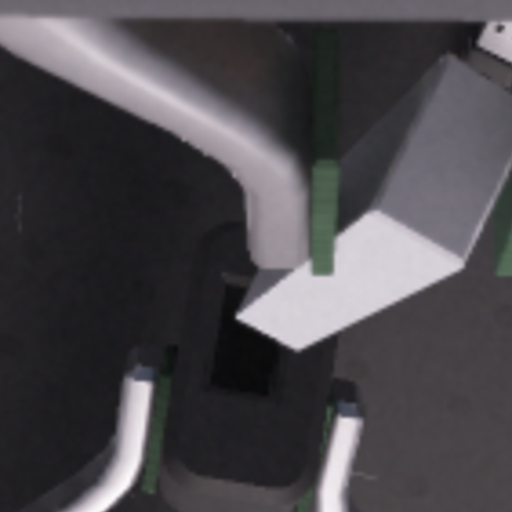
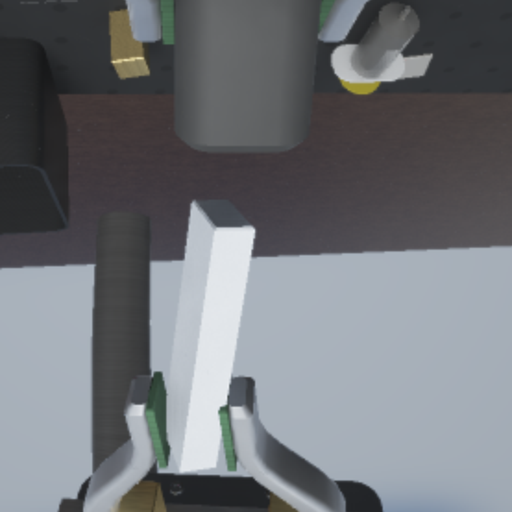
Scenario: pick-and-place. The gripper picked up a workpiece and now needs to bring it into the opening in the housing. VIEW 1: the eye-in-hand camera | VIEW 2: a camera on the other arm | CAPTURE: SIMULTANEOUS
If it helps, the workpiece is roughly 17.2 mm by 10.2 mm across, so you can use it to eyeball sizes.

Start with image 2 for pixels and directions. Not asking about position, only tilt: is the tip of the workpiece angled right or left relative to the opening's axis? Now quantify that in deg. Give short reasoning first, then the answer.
Tip at (222, 212)
50 mm back along its center line: (197, 383)
If it were straight, that would be at (217, 369)
The difference has a component of 18.9 px left
At about 3.66 px/mm, that's 18.9 / 3.66 = 5.2 mm
Its back end leans asin(5.2 / 50) = 6° that way, so its tip points right
So: right, 6°

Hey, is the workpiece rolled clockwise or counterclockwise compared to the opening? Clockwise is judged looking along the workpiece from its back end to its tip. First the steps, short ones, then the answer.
Across its tip, its midline runs from (205, 213) to (239, 212)
Matched to the opening, that would run from (204, 211) to (241, 214)
So it's rolled about 17° clockwise
So: clockwise

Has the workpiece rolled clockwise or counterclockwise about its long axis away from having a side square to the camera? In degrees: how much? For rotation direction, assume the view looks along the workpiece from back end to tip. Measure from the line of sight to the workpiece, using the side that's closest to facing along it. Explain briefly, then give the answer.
Across its tip, its midline runs from (205, 213) to (239, 212)
Square to the camera, that would run from (204, 210) to (241, 215)
So it's rolled about 24° clockwise
So: clockwise, 24°

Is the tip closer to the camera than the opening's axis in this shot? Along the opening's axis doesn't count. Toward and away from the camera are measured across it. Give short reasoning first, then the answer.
Image 2: tip at (222, 212), opening at (241, 106)
Image 1: tip at (292, 282), opening at (250, 338)
Let g be the gap along the axis, d the offset away from image 2's camera, and s the offset to the right in image 2
s ≈ -3.5 mm
In image 2 it looks 26.0 mm out along the axis: 0.93 g - 0.36 d = 26.0
In image 1 it looks 9.6 mm out along the axis: 0.27 g + 0.93 d - 0.24 s = 9.6
Solving: g = 28.4 mm, d = 1.2 mm
So: no

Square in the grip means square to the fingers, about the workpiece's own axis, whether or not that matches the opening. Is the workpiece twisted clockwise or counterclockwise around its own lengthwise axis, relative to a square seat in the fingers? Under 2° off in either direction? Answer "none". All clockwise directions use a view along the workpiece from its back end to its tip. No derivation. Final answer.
clockwise

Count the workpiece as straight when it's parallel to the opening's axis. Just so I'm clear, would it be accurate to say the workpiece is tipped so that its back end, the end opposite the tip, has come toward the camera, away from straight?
Yes

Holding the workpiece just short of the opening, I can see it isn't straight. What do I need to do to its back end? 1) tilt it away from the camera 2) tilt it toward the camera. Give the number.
1
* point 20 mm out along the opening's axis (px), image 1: (262, 304)
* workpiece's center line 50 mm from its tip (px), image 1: (389, 209)
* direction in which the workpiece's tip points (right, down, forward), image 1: [-0.24, 0.01, 0.97]
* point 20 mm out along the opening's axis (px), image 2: (238, 185)
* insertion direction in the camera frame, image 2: [0.00, -0.90, -0.44]
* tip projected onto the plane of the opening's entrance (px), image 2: (226, 104)
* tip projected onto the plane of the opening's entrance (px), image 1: (272, 332)

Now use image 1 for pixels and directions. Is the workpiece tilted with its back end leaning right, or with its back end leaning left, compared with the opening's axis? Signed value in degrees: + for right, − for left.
8

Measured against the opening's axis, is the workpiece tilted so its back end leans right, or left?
right
